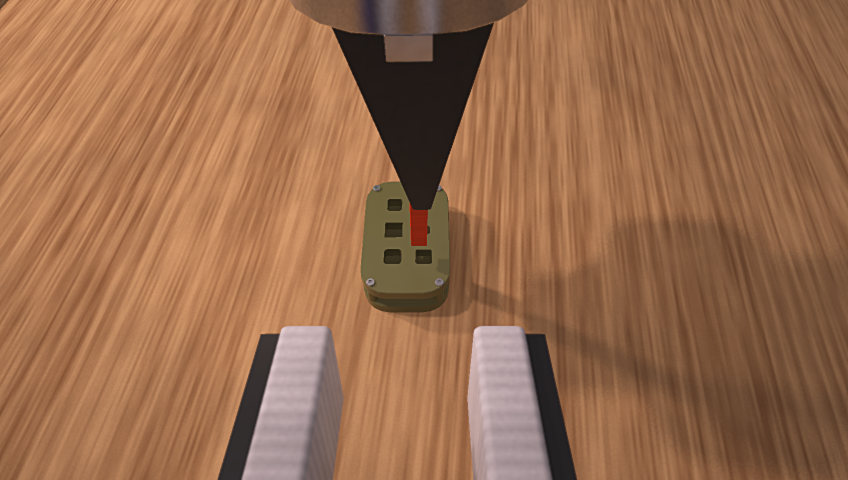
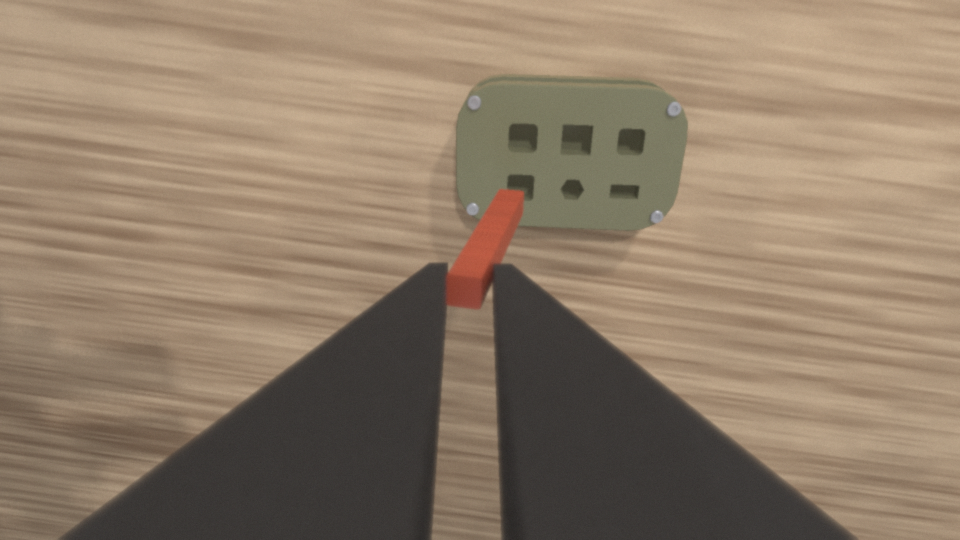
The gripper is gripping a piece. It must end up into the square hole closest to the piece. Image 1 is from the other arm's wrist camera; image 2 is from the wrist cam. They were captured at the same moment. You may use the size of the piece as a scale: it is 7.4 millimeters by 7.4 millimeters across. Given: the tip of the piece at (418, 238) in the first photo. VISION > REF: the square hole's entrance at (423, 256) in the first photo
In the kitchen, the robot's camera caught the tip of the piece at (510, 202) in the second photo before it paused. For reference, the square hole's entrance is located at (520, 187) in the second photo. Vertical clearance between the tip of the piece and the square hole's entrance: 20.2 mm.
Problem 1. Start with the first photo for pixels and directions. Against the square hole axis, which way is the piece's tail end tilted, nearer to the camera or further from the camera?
Nearer
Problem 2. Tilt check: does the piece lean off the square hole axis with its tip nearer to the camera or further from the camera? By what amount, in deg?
9° further
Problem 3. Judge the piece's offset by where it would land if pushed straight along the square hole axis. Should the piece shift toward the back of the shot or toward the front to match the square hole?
Toward the back
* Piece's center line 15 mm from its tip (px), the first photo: (418, 224)
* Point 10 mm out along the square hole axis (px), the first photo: (423, 245)
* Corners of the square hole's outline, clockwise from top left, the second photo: (507, 174), (534, 175), (533, 201), (506, 199)
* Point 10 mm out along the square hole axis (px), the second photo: (520, 198)
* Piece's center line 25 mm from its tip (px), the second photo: (492, 236)
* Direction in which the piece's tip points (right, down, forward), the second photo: [0.22, -0.44, 0.87]
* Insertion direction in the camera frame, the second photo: [0.07, -0.44, 0.90]
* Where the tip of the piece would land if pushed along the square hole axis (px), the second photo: (511, 181)
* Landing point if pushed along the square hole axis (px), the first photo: (419, 261)
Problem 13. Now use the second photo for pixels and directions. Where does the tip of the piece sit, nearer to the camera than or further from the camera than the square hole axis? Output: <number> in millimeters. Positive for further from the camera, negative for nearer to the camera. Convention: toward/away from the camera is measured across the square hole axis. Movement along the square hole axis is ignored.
-2.0
